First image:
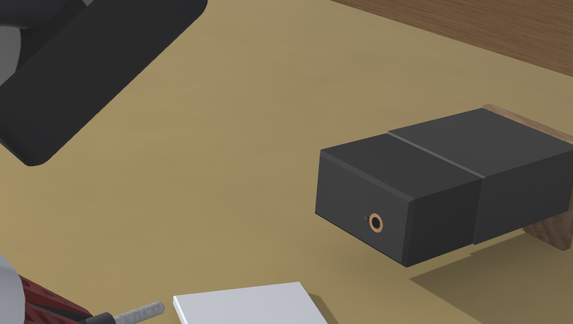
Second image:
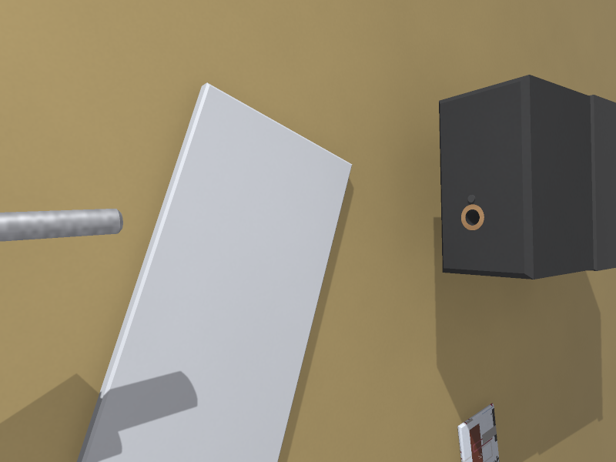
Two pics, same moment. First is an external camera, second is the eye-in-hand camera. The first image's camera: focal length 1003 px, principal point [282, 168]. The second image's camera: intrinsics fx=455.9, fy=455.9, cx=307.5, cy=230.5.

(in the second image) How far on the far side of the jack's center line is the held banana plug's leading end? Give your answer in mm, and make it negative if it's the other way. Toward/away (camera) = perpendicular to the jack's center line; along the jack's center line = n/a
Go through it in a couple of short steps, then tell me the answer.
The second image: tip at [120, 220], jack at [472, 217]
The first image: tip at [162, 306], jack at [376, 222]
Let g be the gap along the axis, d the offset away from the second image's camera, and s the offset downward in the second image
s ≈ 0.2 mm
In the second image it looks 52.5 mm out along the axis: 0.55 g + 0.83 d = 52.5
In the first image it looks 4.5 mm across the axis (down is positive): 0.8 d + 0.6 s = 4.5
Solving: g = 87.2 mm, d = 5.5 mm
=> 5.5

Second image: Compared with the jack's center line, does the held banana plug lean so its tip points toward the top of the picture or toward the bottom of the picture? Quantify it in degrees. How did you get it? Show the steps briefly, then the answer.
Tip at [120, 220]
10 mm back along its center line: [48, 224]
If it were straight, that would be at [48, 221]
The difference has a component of 3.0 px toward the bottom of the picture
At about 6.87 px/mm, that's 3.0 / 6.87 = 0.4 mm
Its tail end leans asin(0.4 / 10) = 2° that way, so its tip points toward the top of the picture
=> Up, 2 degrees
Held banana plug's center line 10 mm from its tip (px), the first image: [133, 317]
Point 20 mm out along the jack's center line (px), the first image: [332, 236]
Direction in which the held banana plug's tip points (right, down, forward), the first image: [0.76, -0.21, 0.62]
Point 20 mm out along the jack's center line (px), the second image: [422, 217]
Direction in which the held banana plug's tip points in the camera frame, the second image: [0.80, -0.07, 0.60]
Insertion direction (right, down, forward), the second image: [0.80, -0.02, 0.60]
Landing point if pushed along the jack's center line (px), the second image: [454, 218]
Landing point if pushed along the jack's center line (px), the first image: [374, 236]

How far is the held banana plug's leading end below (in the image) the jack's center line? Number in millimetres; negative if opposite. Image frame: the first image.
4.4
